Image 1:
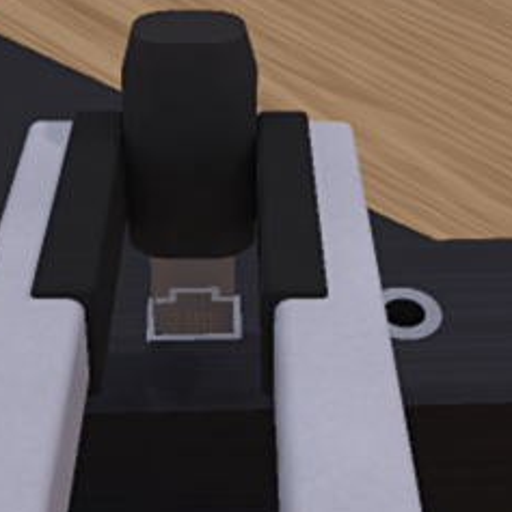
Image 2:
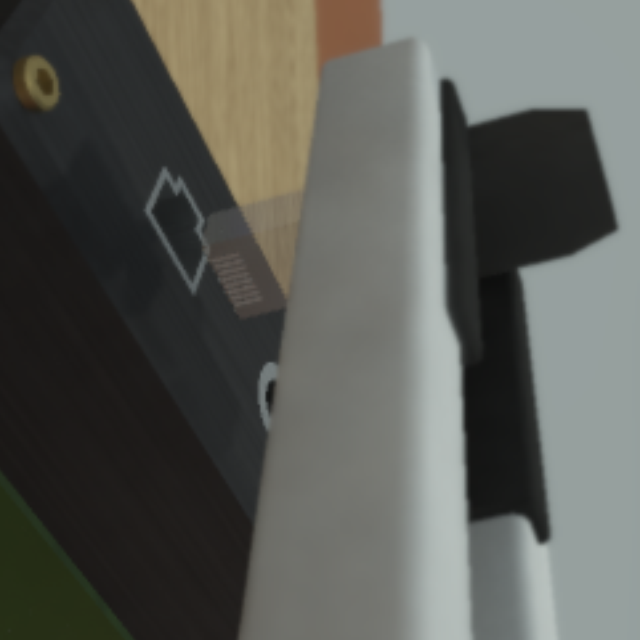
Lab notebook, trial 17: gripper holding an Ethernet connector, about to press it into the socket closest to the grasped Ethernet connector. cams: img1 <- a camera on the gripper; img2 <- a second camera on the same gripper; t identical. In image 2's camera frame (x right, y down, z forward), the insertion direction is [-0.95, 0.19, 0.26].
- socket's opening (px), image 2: x=178, y=230
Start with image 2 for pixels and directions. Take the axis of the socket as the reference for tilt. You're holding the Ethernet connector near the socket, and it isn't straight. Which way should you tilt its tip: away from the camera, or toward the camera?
away
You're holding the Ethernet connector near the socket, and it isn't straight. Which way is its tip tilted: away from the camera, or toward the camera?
toward
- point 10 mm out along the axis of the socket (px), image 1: x=192, y=270
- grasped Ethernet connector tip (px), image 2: x=223, y=267
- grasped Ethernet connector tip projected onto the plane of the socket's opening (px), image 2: x=160, y=279
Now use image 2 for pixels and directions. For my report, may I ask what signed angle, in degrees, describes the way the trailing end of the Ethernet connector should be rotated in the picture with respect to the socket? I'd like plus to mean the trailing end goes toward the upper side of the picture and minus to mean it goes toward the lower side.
-3°
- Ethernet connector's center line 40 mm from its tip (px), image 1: x=189, y=75
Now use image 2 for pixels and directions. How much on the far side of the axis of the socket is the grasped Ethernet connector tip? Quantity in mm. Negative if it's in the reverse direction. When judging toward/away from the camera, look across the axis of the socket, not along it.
-7.5
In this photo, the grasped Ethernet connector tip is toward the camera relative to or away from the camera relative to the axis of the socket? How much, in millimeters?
toward, 7.5 mm
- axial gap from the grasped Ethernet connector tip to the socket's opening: 8.5 mm
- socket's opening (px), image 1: x=194, y=318
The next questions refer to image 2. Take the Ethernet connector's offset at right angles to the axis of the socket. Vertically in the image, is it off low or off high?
Low
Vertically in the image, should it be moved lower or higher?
Higher
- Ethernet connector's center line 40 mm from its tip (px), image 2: x=543, y=184
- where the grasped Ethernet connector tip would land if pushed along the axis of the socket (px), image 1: x=195, y=361
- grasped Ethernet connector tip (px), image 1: x=194, y=319
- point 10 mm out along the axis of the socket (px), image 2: x=249, y=216
